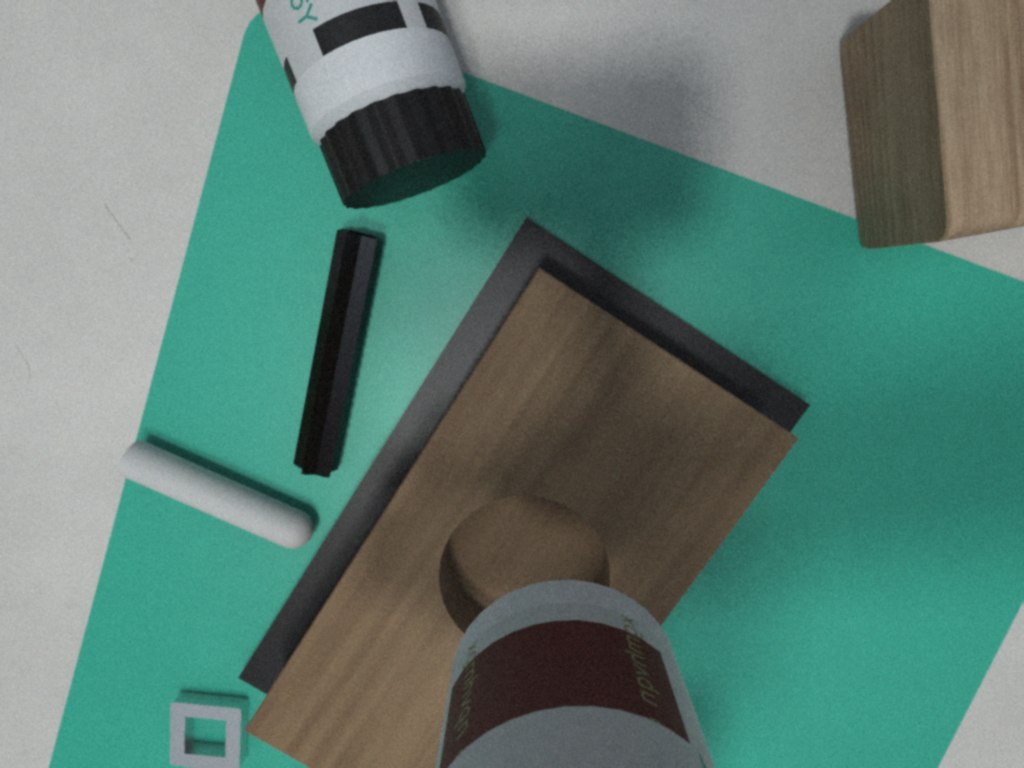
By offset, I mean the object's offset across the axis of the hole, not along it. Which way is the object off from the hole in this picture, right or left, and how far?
Right, 6.3 mm
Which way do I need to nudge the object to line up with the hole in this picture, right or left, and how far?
Left, 6.3 mm
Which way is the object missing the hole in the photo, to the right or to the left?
It's missing it to the right.
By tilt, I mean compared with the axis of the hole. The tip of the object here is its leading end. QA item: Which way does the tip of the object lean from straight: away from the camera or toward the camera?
The tip leans 4° toward the camera.
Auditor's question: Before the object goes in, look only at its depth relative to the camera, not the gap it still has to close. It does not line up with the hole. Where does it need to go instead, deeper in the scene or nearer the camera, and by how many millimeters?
Deeper in the scene, 3.5 mm
